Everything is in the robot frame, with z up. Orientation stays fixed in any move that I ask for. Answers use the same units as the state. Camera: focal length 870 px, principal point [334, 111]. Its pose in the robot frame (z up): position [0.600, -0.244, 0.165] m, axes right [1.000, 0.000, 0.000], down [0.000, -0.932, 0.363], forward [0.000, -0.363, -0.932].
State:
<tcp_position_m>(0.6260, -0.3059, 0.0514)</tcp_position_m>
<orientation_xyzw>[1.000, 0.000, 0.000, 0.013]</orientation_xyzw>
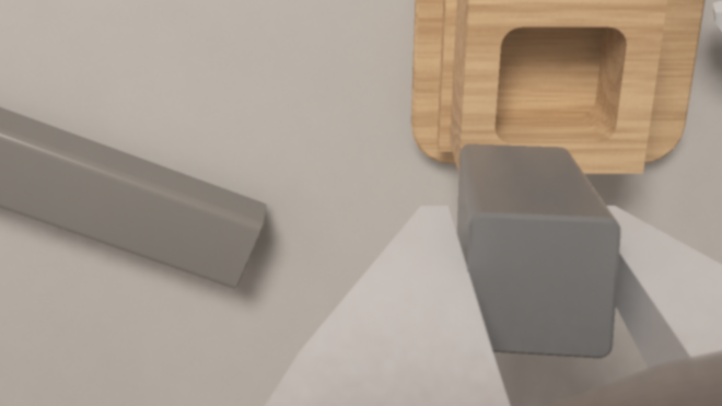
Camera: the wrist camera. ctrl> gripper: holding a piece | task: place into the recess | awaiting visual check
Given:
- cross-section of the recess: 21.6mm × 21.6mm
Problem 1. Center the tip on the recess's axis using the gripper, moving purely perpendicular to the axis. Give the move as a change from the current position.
(0.0095, 0.0151, 0.0000)
